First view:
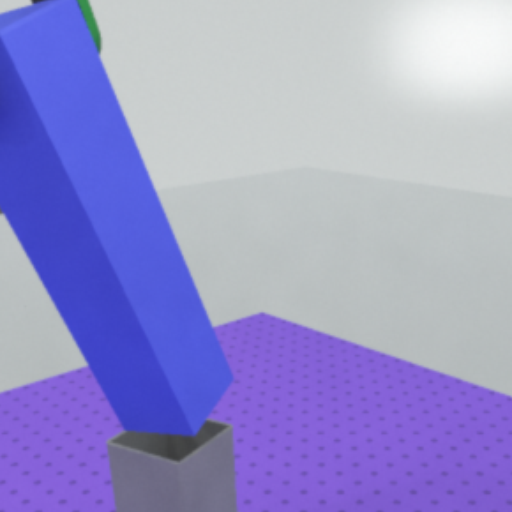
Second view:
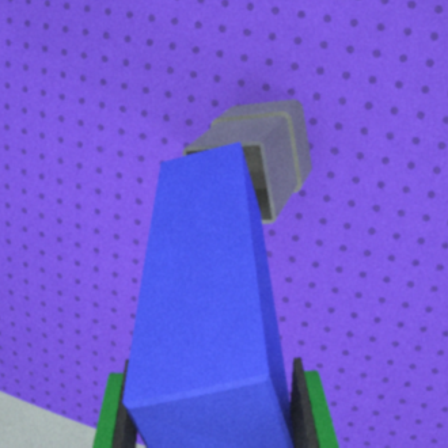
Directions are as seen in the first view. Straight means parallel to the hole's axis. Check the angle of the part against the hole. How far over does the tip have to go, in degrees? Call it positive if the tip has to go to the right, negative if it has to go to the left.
-17°
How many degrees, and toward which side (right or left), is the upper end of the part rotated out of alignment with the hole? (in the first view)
17° to the left
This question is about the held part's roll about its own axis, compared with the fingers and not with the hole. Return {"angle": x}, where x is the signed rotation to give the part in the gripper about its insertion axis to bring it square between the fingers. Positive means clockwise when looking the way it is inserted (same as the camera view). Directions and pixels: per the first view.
{"angle": 15}
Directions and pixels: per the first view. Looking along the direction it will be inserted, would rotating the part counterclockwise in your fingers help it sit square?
No
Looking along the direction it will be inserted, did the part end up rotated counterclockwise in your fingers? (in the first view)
Yes
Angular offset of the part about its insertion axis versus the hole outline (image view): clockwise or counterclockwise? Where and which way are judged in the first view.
counterclockwise
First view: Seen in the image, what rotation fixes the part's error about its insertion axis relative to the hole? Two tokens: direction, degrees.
clockwise 4
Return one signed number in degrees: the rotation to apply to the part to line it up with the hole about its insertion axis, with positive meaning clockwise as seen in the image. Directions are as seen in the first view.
4
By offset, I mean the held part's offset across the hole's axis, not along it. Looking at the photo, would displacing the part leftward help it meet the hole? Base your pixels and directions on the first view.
Yes
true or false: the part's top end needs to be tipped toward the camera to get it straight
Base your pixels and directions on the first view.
false
